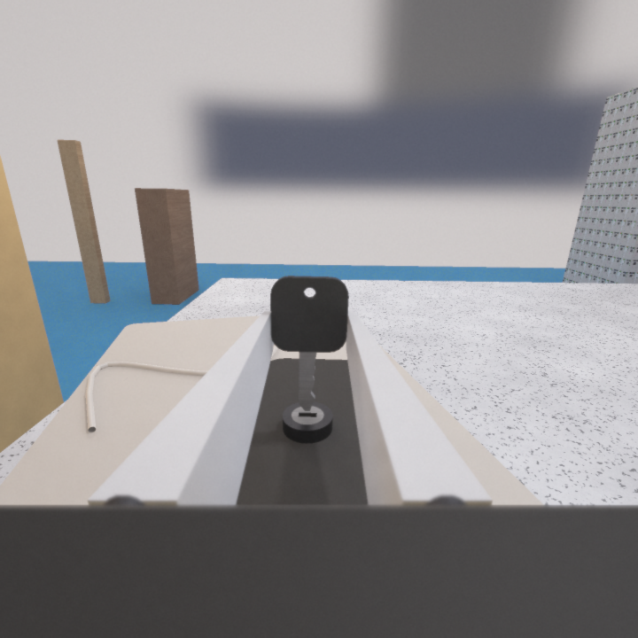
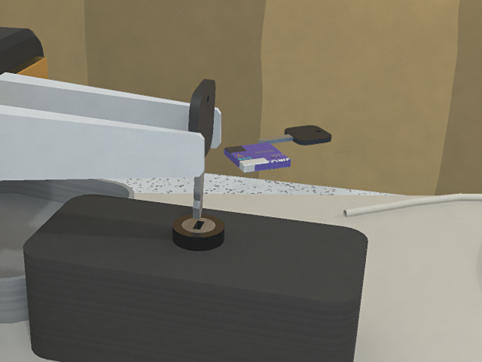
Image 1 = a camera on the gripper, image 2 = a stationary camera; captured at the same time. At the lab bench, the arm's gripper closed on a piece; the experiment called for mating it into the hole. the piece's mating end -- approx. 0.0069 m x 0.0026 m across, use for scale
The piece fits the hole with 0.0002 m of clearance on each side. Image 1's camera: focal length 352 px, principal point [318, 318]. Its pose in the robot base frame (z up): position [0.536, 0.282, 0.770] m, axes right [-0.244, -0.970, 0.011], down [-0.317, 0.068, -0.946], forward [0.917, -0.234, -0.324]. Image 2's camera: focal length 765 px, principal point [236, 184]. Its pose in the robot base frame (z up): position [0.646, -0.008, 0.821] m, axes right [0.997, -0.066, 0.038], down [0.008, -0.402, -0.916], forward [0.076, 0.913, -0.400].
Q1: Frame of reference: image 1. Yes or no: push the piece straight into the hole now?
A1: No. Twist the piece 2.1° clockwise, as seen from its top. Move the piece 0.8 mm away from the camera. Then slide it straight in.
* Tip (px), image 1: [307, 409]
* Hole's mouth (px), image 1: [307, 414]
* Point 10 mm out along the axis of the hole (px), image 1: [307, 392]
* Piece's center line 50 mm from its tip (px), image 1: [309, 284]
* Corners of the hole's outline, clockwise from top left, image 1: [298, 412], [317, 412], [316, 417], [298, 416]
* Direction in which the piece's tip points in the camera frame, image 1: [-0.03, 0.96, 0.29]
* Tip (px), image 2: [196, 217]
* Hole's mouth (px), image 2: [198, 225]
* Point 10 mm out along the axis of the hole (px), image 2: [199, 201]
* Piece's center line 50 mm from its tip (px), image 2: [203, 93]
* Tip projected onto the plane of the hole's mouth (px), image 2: [196, 224]
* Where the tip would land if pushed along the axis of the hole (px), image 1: [307, 416]
